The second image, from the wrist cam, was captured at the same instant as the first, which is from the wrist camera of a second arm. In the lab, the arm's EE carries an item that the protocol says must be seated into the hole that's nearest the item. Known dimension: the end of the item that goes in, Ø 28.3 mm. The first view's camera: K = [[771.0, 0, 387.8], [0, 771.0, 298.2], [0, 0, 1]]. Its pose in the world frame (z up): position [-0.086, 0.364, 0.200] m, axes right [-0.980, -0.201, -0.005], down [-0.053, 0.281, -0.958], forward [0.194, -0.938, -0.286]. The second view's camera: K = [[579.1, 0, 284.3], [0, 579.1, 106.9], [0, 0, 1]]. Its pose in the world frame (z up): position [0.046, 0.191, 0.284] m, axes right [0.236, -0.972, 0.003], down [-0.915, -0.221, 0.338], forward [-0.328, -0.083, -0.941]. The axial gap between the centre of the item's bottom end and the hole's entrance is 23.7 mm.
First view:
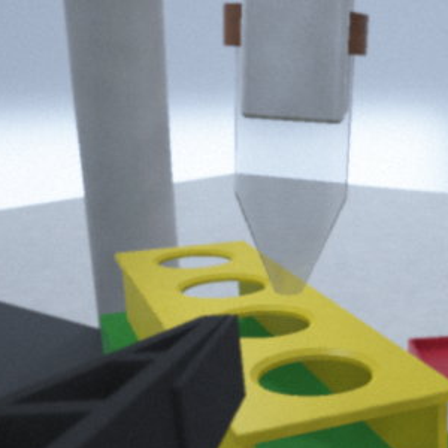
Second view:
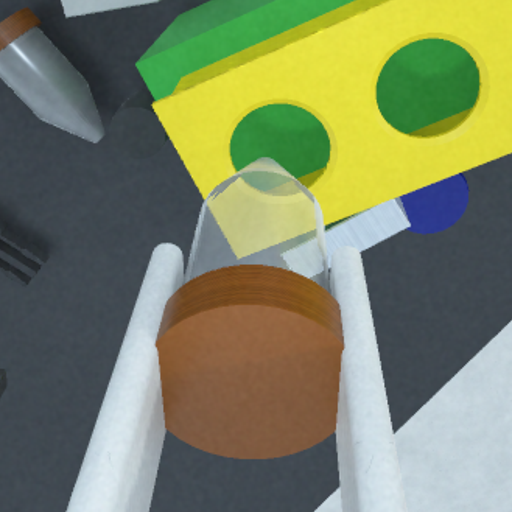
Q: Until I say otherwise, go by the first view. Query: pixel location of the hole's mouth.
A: (315, 370)

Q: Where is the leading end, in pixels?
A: (288, 291)

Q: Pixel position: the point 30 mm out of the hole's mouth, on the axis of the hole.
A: (311, 263)

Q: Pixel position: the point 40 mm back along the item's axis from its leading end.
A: (292, 135)

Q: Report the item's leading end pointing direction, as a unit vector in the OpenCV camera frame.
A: [-0.07, 0.95, 0.29]

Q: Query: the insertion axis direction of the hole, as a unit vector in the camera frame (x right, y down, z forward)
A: [0.00, 0.96, 0.29]

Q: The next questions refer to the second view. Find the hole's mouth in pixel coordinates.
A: (280, 153)

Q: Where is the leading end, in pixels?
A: (265, 168)

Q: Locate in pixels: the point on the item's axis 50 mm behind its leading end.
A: (256, 302)

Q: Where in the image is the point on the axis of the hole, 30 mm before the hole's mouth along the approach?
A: (279, 200)

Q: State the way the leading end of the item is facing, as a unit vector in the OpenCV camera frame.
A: [0.00, -0.41, 0.91]

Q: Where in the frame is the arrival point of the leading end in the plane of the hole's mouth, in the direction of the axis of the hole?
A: (267, 134)

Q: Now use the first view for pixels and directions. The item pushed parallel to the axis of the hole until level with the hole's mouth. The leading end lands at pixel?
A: (291, 375)

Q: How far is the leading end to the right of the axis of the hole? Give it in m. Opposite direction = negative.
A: -0.006

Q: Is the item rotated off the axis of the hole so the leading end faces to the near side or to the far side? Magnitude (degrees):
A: far side, 1°

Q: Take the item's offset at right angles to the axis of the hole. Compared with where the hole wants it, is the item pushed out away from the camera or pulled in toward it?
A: Pulled in

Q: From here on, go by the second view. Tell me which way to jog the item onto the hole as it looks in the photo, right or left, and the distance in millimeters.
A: Right, 4 millimeters

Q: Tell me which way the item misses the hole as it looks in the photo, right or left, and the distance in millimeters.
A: Left, 4 millimeters
